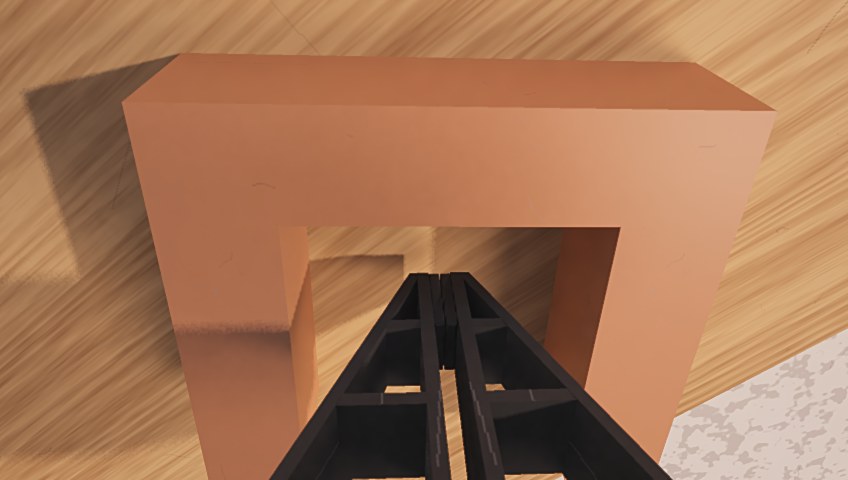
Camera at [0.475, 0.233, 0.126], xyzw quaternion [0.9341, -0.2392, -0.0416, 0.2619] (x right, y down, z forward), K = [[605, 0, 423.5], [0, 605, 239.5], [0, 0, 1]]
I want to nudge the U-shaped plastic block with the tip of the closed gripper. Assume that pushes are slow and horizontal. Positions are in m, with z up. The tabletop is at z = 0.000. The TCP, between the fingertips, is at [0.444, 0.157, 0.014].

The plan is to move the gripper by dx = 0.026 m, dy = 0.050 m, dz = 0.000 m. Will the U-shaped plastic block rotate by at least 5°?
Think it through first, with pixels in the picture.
The push goes from [438, 295] to [438, 45].
In the picture, it goes mostly up.
The center of mass is at [442, 252]. Projected to the push's height, it's at [441, 247].
The push's line passes through the center of mass.
Pushing up, through the center of mass, slides it with almost no turn.
Answer: No
